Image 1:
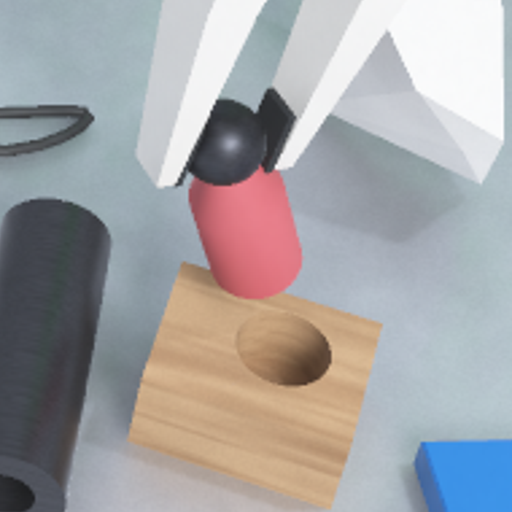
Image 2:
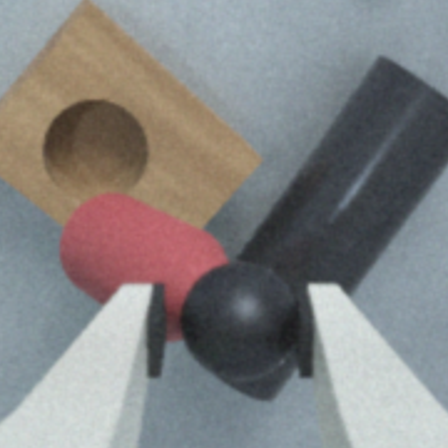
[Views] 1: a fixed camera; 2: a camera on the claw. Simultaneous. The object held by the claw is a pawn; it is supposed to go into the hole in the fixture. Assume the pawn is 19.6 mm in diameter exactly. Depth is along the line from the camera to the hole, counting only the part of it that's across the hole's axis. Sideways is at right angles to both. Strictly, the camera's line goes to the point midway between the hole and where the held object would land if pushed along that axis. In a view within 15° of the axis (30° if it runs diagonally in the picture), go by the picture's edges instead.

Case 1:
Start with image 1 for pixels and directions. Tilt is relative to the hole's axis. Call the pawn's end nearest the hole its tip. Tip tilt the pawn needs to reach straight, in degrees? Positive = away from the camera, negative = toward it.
-15.3°
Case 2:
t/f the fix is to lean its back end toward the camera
false
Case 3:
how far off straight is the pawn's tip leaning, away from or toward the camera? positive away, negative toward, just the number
+15.3°
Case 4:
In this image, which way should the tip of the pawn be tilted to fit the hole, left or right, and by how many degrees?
Left, 15.2 degrees
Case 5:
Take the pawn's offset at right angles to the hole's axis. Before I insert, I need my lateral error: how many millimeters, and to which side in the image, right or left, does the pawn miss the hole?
10.2 mm, left
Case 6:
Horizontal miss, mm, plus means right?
-10.2 mm
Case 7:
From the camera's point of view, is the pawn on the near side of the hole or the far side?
The far side.
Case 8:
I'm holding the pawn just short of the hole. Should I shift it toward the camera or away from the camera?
I should shift it toward the camera.
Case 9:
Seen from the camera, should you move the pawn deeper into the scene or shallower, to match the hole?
Shallower
